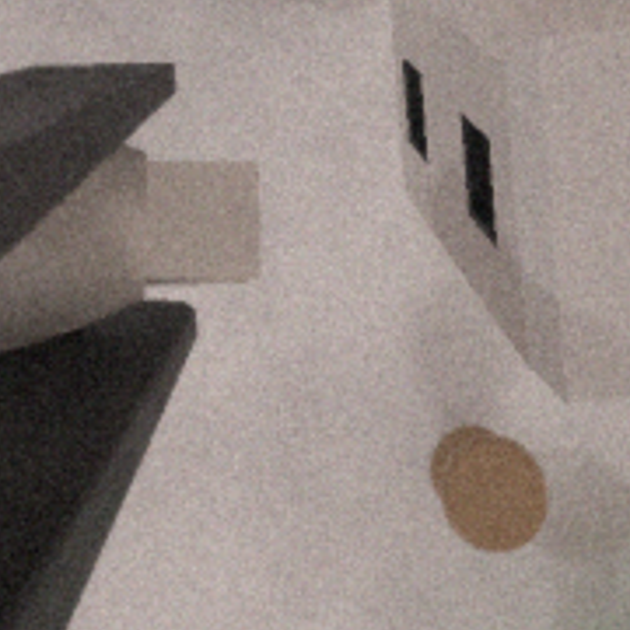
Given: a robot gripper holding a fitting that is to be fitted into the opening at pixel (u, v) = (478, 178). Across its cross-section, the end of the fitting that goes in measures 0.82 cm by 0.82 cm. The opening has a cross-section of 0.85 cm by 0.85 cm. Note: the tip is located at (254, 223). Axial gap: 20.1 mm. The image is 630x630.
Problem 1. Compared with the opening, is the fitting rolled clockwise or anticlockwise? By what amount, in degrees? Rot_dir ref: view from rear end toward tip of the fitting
anticlockwise, 23 degrees
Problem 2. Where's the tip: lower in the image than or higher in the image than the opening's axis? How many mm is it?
lower, 2 mm
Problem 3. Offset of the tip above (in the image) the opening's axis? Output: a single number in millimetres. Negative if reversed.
-2
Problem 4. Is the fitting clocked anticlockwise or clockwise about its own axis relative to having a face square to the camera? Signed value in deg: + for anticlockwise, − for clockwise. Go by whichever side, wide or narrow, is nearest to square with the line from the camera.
5
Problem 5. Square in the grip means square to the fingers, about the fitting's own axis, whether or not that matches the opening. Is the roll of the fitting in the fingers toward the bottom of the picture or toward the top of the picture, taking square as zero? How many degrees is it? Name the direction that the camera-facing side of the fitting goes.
up, 24 degrees
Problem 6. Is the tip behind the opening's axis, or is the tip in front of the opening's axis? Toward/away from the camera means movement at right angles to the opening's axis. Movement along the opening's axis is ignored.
in front
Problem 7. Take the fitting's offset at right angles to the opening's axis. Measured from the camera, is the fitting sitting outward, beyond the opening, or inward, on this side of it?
Inward
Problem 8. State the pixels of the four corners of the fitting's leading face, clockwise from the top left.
(258, 163), (261, 274), (251, 280), (249, 177)
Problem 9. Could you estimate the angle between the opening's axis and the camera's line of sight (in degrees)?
77 degrees
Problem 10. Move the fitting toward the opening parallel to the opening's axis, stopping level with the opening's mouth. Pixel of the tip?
(513, 194)
